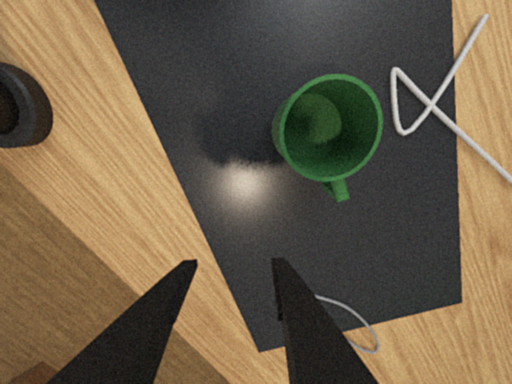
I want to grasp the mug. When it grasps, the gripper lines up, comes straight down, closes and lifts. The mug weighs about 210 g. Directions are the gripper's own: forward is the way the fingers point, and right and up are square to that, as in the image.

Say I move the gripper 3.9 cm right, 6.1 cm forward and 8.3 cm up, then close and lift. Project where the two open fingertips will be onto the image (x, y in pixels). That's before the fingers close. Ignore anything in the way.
[254, 128] and [313, 127]

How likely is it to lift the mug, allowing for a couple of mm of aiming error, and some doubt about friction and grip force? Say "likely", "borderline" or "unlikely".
borderline

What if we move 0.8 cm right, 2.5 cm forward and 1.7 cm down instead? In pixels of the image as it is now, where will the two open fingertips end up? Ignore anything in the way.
[218, 260] and [278, 258]

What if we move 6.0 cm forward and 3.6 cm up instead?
[211, 184] and [265, 183]

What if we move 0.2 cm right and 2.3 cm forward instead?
[208, 243] and [271, 242]

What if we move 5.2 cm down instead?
[205, 322] and [270, 321]

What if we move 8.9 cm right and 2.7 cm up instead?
[336, 222] and [414, 220]

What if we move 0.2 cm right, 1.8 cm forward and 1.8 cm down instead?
[209, 267] and [271, 265]

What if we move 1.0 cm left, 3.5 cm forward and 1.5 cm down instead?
[198, 252] and [255, 250]
